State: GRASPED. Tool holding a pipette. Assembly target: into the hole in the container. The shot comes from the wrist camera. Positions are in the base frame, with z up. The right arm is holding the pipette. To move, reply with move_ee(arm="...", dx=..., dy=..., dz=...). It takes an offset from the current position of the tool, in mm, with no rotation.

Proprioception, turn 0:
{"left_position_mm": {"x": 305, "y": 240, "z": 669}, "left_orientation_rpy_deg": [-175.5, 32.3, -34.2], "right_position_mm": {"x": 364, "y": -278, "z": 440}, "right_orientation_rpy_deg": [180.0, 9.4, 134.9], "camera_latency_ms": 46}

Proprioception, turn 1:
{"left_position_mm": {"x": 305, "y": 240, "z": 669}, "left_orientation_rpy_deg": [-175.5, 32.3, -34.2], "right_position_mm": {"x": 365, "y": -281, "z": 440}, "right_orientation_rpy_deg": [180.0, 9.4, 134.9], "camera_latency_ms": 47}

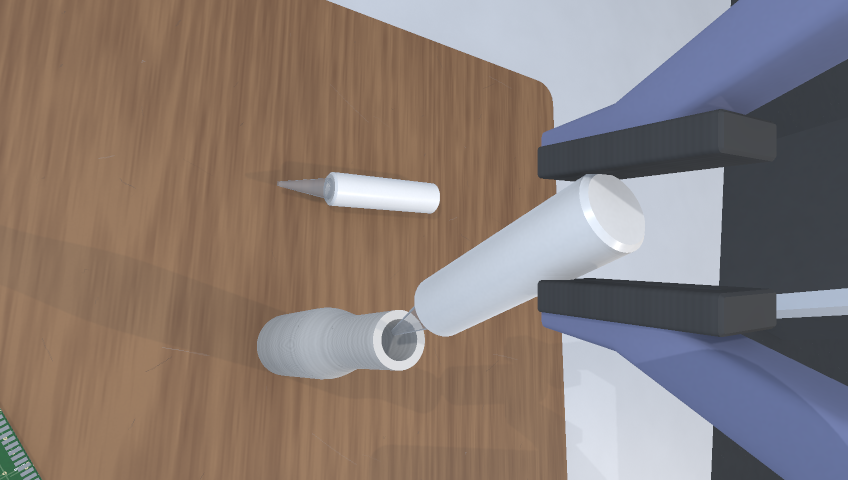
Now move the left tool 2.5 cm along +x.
move_ee(arm="left", dx=25, dy=0, dz=0)
